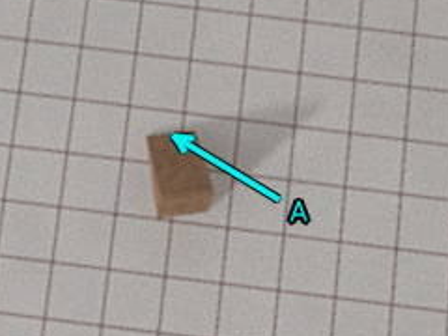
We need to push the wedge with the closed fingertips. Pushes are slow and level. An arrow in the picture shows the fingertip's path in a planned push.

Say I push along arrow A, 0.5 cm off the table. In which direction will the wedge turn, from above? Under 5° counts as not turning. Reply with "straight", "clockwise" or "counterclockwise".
counterclockwise
